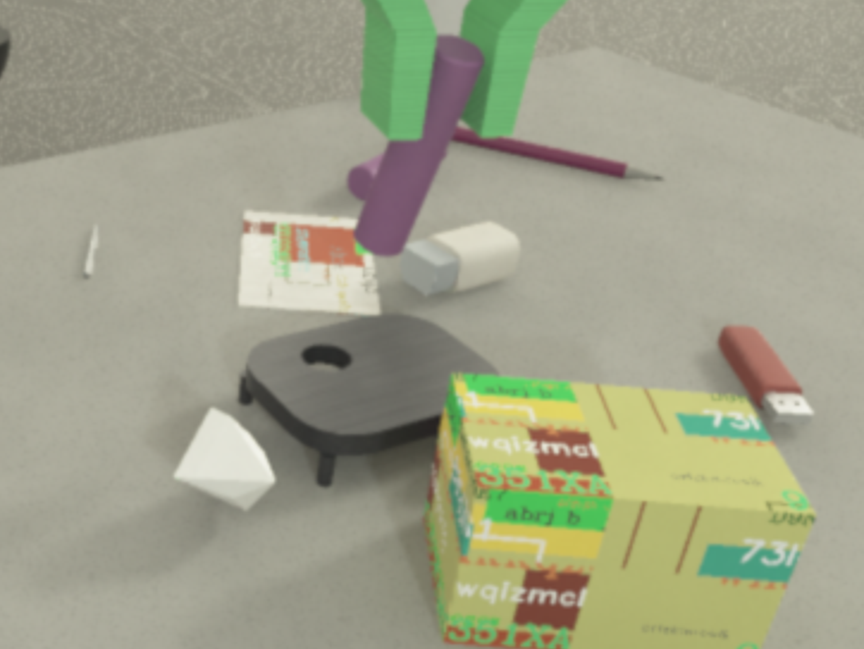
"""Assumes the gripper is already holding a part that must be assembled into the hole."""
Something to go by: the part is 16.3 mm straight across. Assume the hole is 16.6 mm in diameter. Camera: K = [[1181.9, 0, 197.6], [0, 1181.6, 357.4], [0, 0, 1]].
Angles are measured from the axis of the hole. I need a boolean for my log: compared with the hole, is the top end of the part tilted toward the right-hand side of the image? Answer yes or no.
yes

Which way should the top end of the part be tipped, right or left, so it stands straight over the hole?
It should be tipped left.

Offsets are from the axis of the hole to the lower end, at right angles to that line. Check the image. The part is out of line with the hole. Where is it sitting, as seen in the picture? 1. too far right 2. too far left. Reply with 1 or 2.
1

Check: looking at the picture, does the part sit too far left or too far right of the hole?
Too far right

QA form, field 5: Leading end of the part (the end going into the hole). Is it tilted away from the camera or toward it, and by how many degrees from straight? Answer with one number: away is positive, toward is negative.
9°

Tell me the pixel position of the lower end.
(377, 241)

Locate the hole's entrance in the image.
(326, 357)

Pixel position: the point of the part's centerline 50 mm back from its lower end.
(435, 100)

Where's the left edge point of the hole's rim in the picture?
(301, 353)

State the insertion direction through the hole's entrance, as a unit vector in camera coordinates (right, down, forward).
[-0.05, 0.85, 0.52]

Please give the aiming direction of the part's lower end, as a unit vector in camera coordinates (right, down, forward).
[-0.22, 0.72, 0.66]

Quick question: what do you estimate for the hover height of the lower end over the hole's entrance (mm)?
43.2 mm

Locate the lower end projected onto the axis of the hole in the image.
(342, 237)

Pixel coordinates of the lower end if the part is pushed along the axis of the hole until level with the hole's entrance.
(359, 361)

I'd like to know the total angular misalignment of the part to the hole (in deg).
15°
